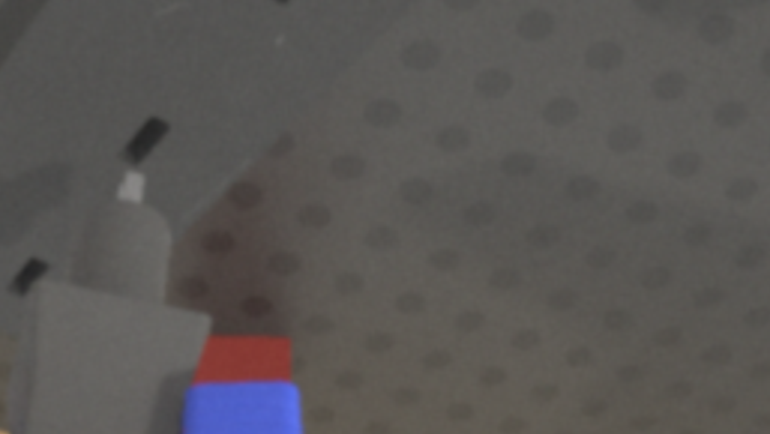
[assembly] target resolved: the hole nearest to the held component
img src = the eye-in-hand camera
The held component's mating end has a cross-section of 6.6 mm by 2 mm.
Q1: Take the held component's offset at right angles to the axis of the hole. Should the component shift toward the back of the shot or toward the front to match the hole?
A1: Toward the front
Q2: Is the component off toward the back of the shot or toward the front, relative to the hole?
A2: Toward the back
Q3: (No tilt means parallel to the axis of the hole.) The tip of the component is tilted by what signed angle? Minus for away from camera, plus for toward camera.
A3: +3°
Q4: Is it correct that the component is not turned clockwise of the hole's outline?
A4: Yes
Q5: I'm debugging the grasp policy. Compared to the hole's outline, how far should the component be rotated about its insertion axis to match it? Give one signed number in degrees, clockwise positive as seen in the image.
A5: 19°
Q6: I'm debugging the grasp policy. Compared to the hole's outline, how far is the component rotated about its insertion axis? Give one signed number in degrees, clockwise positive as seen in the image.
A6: -19°
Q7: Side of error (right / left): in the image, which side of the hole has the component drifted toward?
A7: Left
